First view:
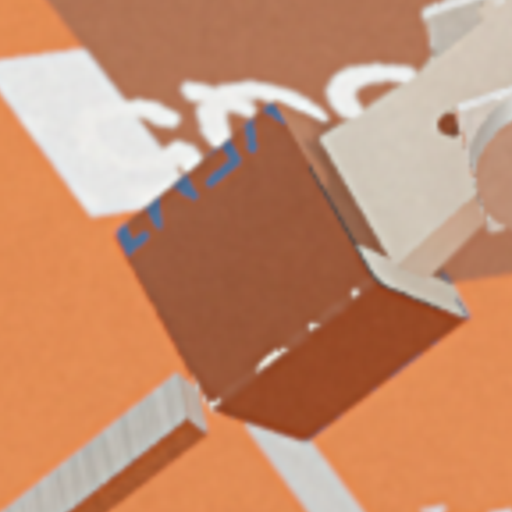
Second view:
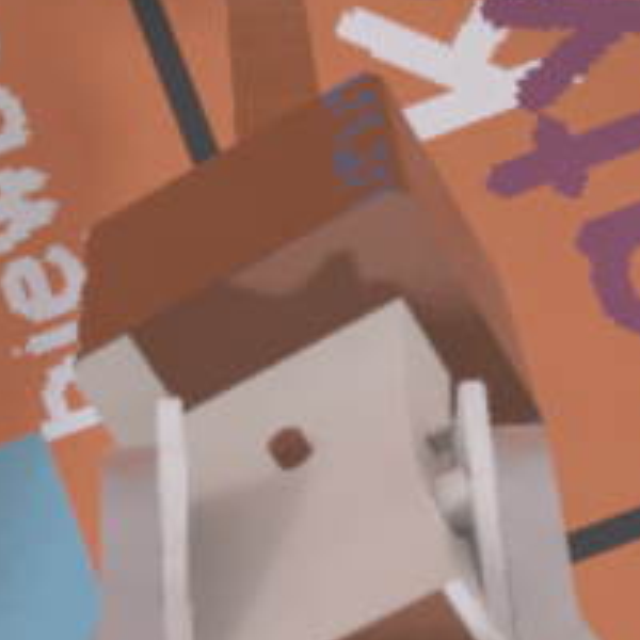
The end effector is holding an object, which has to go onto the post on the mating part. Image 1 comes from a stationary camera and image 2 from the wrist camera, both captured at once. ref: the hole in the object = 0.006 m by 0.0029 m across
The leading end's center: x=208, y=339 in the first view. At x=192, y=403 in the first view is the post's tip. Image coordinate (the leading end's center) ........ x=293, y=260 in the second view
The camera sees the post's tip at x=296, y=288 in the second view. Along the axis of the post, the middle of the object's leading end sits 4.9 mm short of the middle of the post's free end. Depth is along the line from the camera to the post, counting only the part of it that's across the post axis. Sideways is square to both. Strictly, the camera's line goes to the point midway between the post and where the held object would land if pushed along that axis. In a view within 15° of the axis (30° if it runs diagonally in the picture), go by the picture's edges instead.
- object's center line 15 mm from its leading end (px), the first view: x=366, y=213
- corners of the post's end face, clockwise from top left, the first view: x=176, y=372, x=198, y=389, x=208, y=434, x=186, y=417
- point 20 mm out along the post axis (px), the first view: x=401, y=239
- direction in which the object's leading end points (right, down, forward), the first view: [-0.66, 0.54, 0.53]
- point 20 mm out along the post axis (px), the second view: x=317, y=467
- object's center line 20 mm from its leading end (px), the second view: x=314, y=446
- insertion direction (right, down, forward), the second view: [0.01, -0.49, 0.87]
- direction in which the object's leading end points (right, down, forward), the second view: [0.01, -0.49, 0.87]
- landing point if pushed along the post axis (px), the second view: x=289, y=222
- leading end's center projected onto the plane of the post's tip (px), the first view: x=159, y=378

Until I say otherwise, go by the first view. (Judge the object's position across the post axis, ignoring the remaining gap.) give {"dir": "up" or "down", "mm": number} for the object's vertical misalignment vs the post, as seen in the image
{"dir": "up", "mm": 3}

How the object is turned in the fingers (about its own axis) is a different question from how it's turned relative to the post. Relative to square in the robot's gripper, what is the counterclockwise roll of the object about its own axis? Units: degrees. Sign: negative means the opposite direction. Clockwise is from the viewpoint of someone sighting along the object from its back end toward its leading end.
28

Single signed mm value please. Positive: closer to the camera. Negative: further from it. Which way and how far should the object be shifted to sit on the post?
-2

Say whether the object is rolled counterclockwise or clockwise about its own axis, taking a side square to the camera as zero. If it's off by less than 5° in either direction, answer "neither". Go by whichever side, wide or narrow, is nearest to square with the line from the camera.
clockwise

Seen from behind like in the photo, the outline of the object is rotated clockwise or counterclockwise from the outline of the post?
counterclockwise
